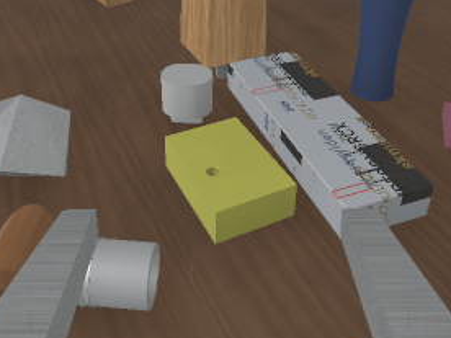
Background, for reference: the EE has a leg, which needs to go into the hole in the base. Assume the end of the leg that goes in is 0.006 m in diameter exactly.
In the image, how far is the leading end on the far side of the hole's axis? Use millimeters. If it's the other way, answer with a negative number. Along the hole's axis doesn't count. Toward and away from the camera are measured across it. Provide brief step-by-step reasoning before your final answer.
Leading end at (221, 75), hole at (213, 171)
Gap along the axis ≈ 56.2 mm
Pushed straight in, it lands at (220, 168)
Its miss has a component of 2.7 px further from the camera
Scale that way ≈ 1.26 px/mm
Offset = 2.7 / 1.26 = 2.1 mm
Answer: 2.1
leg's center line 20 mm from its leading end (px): (222, 37)
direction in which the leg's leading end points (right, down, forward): [-0.01, 0.88, 0.47]
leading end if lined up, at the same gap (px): (213, 77)
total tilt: 0 degrees
